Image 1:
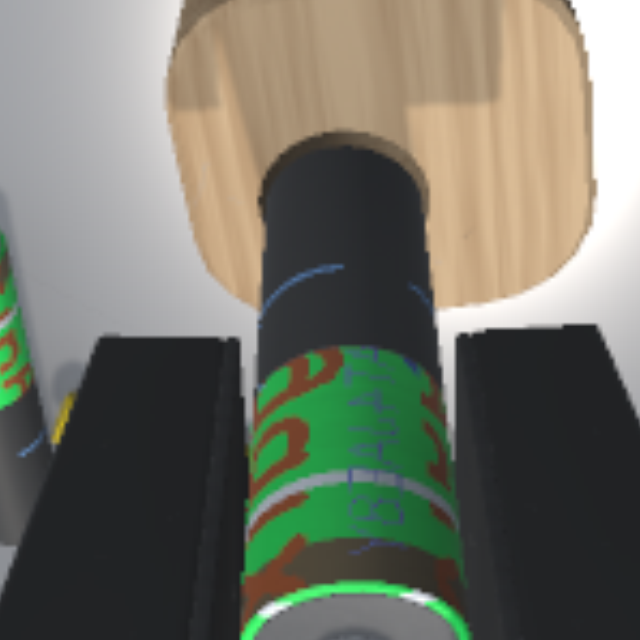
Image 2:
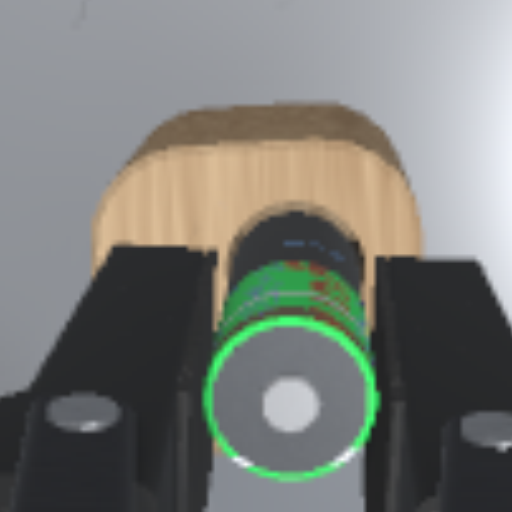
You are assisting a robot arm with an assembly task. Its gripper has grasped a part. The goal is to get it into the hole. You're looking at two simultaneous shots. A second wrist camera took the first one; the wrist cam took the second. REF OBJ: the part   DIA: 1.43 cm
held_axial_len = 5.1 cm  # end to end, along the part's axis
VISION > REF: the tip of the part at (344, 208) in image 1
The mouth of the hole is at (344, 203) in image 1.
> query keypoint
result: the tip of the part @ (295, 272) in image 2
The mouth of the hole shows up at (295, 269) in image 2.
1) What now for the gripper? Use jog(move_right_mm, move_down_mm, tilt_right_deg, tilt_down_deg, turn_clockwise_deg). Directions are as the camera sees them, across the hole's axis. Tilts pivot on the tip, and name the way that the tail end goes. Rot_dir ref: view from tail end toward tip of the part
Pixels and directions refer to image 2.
jog(0.0, -0.1, 0, 0, 0)
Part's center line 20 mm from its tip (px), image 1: (348, 351)
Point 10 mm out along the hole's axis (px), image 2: (294, 289)
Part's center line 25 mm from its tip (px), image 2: (293, 326)
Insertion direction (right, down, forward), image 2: [-0.03, -0.15, 0.99]
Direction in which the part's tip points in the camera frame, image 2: [-0.03, -0.14, 0.99]
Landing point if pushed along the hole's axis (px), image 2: (295, 270)
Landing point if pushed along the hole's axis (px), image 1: (344, 202)
